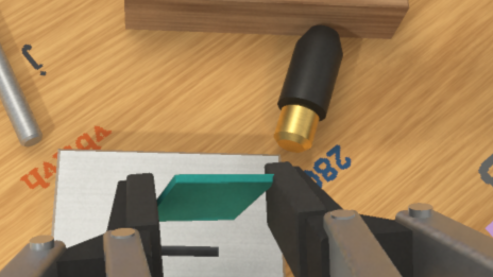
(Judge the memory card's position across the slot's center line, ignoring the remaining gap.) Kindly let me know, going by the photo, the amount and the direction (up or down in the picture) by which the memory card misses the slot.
Up, 1 mm

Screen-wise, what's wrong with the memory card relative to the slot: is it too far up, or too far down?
It's too far up on the screen.

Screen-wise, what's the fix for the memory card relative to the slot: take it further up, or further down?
Take it further down on the screen.

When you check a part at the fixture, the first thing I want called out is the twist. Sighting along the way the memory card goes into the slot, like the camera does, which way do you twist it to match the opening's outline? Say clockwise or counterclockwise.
clockwise

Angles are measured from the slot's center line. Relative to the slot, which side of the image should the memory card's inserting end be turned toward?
Right

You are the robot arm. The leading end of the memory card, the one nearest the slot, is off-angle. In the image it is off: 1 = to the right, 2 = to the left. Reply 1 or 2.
2

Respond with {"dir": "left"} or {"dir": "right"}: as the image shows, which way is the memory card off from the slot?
{"dir": "right"}

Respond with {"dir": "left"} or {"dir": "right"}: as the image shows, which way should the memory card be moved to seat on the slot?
{"dir": "left"}
